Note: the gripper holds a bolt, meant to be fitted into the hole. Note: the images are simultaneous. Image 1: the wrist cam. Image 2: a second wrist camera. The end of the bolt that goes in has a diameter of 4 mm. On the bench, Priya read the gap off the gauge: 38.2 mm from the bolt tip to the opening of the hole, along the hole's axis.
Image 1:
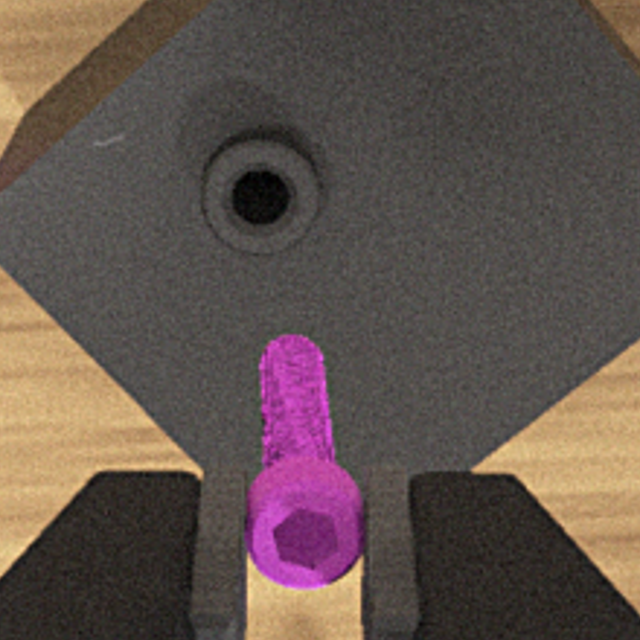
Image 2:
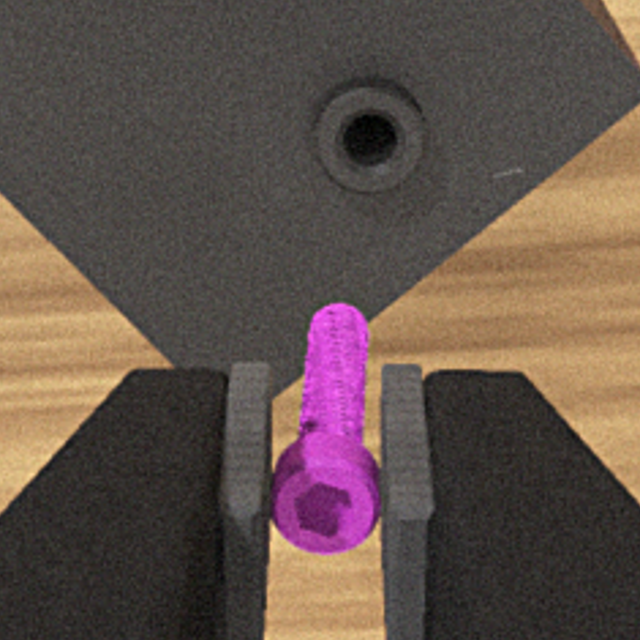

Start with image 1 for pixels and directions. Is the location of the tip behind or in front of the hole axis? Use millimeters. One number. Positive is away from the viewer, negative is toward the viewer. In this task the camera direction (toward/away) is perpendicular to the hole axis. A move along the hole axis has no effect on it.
-1.1
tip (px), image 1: (291, 363)
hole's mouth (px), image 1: (260, 200)
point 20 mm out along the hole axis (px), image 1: (253, 282)
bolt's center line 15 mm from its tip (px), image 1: (299, 461)
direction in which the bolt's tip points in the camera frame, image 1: [-0.02, -0.40, 0.91]
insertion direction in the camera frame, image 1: [0.02, -0.41, 0.91]
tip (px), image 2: (339, 329)
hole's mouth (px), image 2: (370, 143)
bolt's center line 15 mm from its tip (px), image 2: (331, 430)
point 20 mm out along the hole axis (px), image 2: (375, 223)
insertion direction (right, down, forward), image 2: [0.02, -0.41, 0.91]
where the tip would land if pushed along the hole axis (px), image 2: (337, 153)
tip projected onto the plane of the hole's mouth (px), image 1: (295, 188)

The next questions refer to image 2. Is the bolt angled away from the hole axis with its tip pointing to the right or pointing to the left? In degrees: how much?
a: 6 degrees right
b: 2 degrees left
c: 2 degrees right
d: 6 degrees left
c

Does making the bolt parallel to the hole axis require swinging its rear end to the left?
no

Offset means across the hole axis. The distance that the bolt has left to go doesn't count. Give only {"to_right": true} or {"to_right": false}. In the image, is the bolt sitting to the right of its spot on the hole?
{"to_right": false}

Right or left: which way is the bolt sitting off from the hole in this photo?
left
